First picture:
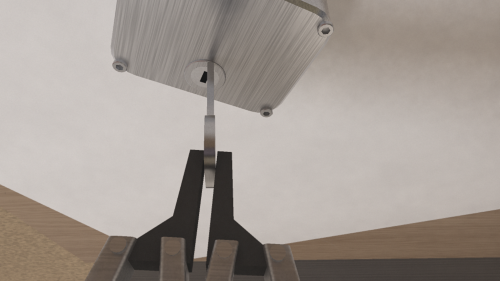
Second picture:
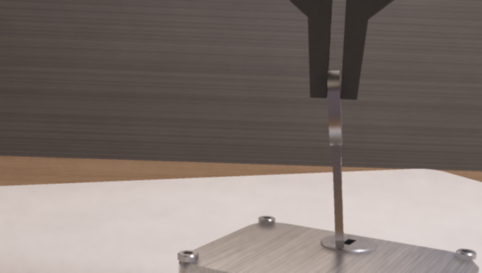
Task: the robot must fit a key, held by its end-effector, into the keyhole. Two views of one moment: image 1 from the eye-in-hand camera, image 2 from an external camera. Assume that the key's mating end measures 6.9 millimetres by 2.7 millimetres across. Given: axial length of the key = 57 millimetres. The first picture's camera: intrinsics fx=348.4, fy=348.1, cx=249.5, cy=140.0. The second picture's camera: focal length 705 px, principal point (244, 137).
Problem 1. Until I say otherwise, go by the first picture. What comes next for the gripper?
Tilt the key's rear end 6° to the left and 3° toward the viewer, pivoting on its tip. Twist it 20° clockwise, as seen from its rear end. Move the key 1.7 mm to the left and 8.7 mm away from the viewer. Then push it straight in.
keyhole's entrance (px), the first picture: (204, 77)
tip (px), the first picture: (210, 63)
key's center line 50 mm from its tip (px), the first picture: (210, 162)
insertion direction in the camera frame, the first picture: [0.03, -0.80, 0.60]
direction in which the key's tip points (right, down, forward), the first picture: [-0.06, -0.83, 0.55]
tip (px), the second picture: (339, 247)
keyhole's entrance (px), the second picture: (349, 242)
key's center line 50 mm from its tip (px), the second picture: (334, 94)
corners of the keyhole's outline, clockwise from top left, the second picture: (341, 243), (348, 238), (356, 240), (349, 245)
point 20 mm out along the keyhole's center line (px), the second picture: (352, 183)
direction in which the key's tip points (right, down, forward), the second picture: [0.04, 1.00, 0.06]
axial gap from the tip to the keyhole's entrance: 0.3 mm
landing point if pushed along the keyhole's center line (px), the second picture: (339, 248)
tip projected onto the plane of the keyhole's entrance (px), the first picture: (210, 63)
